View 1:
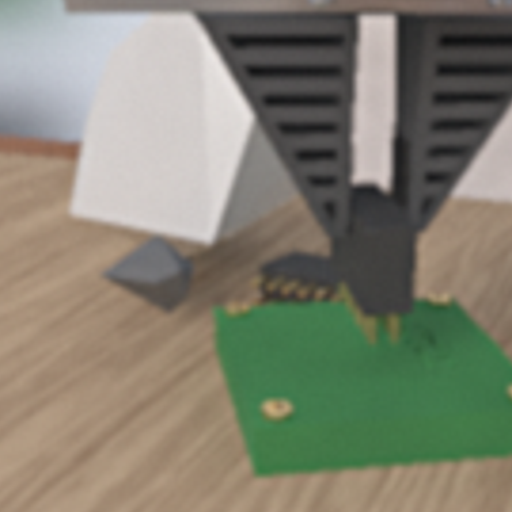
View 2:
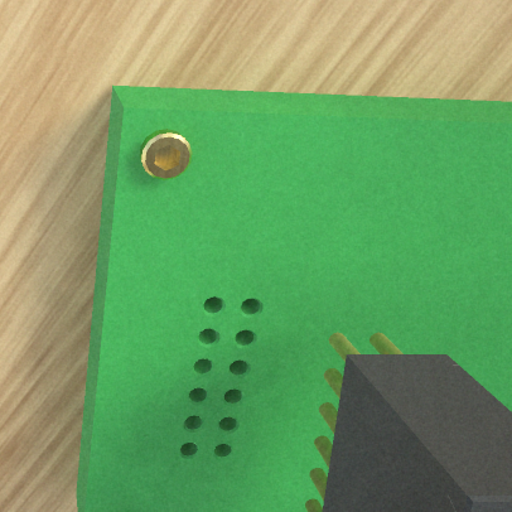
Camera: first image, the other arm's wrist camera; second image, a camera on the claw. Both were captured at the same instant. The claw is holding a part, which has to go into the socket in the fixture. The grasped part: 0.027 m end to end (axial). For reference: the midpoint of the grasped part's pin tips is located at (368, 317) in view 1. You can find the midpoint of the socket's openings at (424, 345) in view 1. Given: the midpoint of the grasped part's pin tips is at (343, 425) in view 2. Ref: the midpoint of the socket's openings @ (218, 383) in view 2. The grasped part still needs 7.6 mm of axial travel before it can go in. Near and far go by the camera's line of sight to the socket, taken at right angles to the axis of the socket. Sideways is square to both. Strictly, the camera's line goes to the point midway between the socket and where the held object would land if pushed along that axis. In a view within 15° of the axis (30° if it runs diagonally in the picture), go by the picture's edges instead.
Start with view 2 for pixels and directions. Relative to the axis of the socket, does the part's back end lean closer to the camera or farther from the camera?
closer
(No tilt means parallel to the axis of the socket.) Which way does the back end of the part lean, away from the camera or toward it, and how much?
Toward the camera, 3.9 degrees.
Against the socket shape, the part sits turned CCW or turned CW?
CCW
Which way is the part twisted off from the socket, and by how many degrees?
Counterclockwise, 2.3°
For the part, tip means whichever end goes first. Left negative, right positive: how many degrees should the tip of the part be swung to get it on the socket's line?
2.6°
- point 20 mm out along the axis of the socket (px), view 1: (428, 261)
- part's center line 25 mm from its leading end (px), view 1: (372, 210)
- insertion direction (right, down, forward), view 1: [-0.04, 0.90, 0.43]
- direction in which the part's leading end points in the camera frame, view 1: [-0.05, 0.86, 0.50]
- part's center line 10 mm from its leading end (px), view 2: (388, 488)
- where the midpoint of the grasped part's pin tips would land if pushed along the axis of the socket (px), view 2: (317, 383)
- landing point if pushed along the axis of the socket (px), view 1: (367, 349)
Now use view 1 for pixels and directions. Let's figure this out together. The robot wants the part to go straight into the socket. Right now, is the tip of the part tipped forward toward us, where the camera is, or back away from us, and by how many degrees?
Back away from us, 4.6 degrees.
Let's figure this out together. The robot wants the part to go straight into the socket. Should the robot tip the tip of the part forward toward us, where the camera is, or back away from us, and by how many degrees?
Forward toward us, 4.6 degrees.
